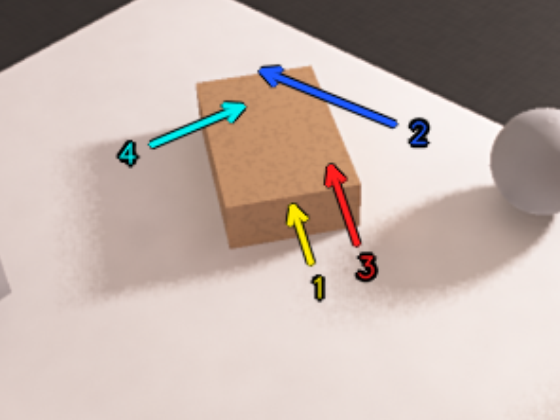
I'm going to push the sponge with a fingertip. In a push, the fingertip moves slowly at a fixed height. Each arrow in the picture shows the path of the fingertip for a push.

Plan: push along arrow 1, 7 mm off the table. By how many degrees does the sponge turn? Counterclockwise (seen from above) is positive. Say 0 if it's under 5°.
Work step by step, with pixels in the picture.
The push goes from [310, 262] to [292, 206].
In the picture, it goes mostly up.
The center of mass is at [273, 150]. Projected to the push's height, it's at [274, 161].
The push's line passes through the center of mass.
Pushing up, through the center of mass, slides it with almost no turn.
Answer: 0
